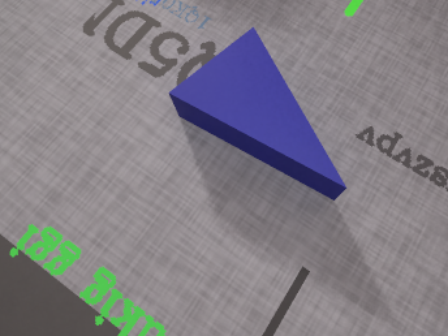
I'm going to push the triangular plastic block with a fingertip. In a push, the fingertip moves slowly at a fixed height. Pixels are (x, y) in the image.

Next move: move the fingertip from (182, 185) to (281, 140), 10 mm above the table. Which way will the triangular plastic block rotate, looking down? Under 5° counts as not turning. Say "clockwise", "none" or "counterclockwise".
counterclockwise
